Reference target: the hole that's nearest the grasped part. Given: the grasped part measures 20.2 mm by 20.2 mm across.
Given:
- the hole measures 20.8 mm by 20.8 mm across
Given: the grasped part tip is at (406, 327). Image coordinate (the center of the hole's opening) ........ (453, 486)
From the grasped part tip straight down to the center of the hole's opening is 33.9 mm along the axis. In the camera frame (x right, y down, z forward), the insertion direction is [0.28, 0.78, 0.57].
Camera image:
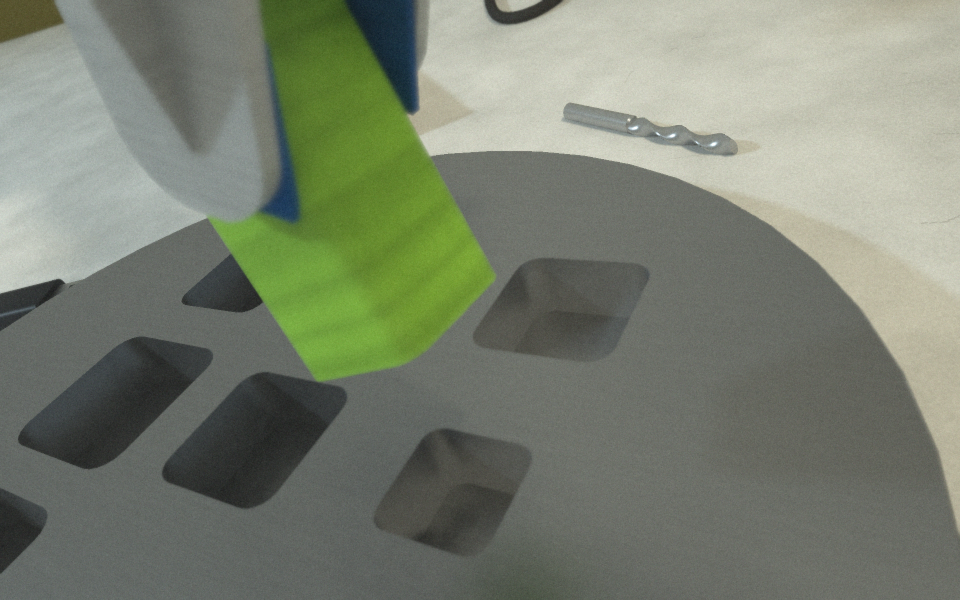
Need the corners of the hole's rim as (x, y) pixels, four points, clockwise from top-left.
(431, 424), (539, 448), (480, 562), (364, 524)

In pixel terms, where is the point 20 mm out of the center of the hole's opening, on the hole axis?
(411, 397)

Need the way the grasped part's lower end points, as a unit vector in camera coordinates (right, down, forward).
[0.48, 0.84, 0.27]

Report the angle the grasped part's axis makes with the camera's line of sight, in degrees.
75 degrees

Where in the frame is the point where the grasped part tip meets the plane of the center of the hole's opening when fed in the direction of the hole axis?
(479, 494)

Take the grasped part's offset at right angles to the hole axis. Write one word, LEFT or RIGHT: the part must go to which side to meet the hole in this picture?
LEFT

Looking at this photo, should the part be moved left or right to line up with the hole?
It should be moved left.

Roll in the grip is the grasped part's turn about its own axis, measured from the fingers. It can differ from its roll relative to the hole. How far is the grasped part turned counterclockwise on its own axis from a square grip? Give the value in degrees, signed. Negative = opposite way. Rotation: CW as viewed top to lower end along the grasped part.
1

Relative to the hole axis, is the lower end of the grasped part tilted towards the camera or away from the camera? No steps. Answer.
Towards

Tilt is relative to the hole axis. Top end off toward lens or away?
away

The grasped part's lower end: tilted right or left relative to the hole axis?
Right

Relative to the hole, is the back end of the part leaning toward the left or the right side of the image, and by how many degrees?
Toward the left side, 7 degrees

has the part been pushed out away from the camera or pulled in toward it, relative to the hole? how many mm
pulled in toward the camera, 3.7 mm

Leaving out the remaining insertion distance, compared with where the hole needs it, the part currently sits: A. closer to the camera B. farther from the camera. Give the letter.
A
